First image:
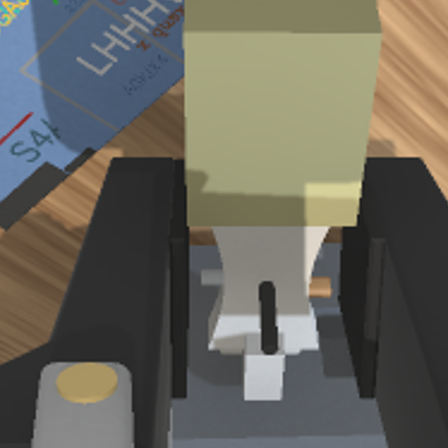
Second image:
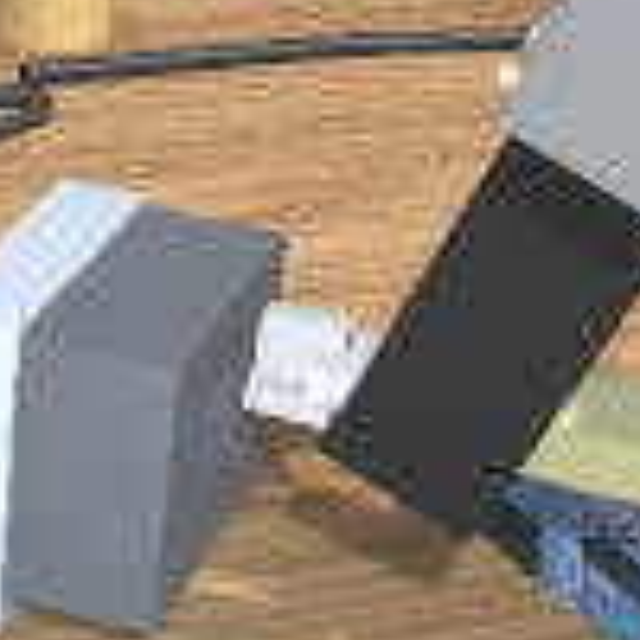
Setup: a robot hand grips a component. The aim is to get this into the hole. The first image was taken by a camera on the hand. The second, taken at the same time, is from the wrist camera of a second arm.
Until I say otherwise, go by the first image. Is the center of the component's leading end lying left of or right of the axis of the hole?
Left
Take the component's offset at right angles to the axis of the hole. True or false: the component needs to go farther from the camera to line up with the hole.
True
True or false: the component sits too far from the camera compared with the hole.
False
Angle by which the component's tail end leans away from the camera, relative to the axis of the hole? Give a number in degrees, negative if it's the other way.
1
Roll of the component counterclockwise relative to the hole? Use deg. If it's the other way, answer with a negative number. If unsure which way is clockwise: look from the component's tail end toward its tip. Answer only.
-2
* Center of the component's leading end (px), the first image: (260, 367)
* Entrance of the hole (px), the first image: (340, 341)
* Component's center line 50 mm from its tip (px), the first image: (277, 72)
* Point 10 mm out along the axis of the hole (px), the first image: (347, 296)
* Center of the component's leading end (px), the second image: (261, 347)
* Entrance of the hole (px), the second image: (219, 421)
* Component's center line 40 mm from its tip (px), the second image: (602, 429)
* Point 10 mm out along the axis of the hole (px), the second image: (303, 440)
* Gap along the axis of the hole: 1.2 mm
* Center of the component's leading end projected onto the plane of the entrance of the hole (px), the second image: (251, 345)
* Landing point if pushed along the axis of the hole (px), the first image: (260, 372)
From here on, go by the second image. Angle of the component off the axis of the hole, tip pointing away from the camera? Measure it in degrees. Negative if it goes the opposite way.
0
